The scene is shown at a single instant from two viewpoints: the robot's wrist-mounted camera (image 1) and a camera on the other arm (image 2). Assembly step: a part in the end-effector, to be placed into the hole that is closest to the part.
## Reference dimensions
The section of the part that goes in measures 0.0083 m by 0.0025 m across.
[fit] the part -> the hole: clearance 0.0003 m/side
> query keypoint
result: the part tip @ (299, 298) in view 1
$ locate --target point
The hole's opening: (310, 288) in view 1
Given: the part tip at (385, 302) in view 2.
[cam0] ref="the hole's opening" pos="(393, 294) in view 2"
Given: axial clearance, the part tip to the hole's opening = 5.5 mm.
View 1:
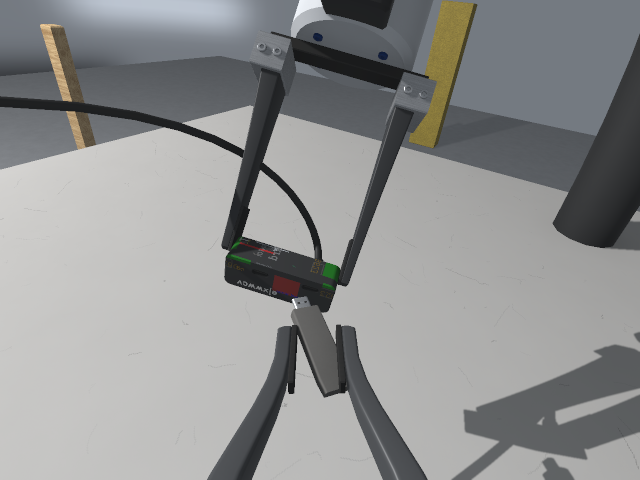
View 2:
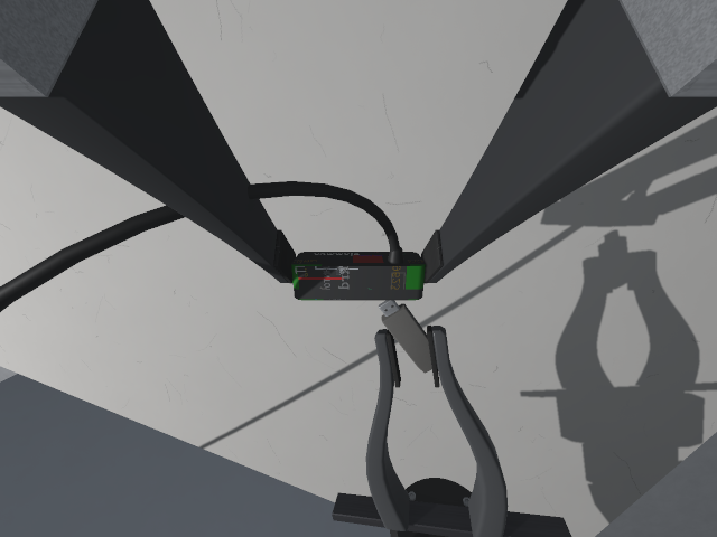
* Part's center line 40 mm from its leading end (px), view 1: (330, 373)
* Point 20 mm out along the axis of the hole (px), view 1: (300, 319)
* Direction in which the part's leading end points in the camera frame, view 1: [-0.37, -0.68, 0.63]
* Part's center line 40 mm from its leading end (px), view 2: (425, 355)
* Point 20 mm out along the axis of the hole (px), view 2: (392, 331)
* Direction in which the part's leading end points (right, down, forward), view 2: [-0.57, -0.75, -0.33]
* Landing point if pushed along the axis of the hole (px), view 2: (385, 291)
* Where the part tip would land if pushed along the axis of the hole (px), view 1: (302, 290)
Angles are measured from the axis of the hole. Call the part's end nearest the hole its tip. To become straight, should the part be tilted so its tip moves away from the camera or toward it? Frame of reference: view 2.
It should be tilted so its tip moves away from the camera.
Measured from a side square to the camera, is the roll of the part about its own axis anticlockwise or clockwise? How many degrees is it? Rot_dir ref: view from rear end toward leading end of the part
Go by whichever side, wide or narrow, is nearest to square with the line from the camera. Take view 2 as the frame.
Can't tell exactly from this view: somewhere between 14.0° clockwise and 17.0° anticlockwise. I'd look again from closer, or from another side.
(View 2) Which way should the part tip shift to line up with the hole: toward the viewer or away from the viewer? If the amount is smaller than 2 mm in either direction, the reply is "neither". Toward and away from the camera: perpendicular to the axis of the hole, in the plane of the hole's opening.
Toward
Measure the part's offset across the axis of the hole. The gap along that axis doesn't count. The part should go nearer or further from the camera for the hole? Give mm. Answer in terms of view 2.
Nearer, 2.6 mm.
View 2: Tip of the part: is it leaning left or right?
Left.
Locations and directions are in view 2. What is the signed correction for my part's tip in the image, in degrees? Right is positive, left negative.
33.9°
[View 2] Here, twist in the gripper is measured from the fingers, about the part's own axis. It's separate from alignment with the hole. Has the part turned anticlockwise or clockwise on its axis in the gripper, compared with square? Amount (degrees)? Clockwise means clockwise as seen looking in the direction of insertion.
Clockwise, 14.5°
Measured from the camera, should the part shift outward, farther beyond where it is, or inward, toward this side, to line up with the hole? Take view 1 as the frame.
Inward
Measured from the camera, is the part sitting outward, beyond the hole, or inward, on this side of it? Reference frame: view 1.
Outward
